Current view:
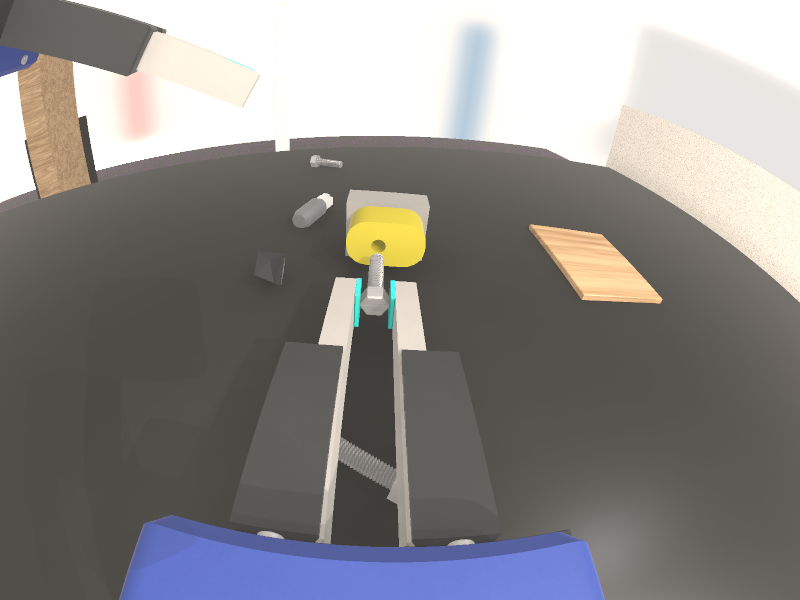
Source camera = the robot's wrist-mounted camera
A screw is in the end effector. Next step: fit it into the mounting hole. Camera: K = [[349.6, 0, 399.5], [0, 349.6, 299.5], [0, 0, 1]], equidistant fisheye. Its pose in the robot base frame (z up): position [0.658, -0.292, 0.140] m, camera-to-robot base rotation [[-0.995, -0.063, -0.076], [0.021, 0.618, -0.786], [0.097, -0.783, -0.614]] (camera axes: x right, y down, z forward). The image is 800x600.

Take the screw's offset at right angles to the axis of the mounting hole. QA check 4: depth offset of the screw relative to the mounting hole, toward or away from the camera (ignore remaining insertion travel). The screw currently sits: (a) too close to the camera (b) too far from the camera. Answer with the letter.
b
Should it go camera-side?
Yes.
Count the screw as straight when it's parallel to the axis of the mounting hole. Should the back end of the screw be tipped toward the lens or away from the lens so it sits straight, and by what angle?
Toward the lens, 6°
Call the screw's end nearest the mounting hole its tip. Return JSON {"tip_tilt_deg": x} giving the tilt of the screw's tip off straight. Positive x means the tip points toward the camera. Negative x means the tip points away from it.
{"tip_tilt_deg": 6}
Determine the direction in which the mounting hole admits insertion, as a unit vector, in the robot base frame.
[0.00, -1.00, 0.00]
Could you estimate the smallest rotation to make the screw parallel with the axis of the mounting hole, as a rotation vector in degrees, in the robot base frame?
[6, 0, 0]
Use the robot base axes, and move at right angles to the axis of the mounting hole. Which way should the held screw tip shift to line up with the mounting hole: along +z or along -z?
+z
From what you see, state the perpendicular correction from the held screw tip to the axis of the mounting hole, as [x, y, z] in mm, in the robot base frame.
[-0.2, 0.0, 2.6]
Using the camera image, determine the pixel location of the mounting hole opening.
(378, 246)
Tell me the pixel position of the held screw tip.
(377, 258)
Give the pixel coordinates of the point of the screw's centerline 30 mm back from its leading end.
(374, 296)
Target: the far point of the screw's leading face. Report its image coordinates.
(376, 264)
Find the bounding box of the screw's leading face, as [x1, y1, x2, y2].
[370, 253, 384, 264]
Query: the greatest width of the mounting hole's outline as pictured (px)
15 px
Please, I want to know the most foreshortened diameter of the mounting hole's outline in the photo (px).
13 px
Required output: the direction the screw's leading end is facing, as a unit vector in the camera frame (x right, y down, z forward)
[-0.01, -0.70, 0.72]
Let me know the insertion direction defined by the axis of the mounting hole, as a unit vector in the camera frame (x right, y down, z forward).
[-0.02, -0.62, 0.79]
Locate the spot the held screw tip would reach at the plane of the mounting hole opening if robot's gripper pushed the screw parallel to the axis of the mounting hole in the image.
(377, 250)
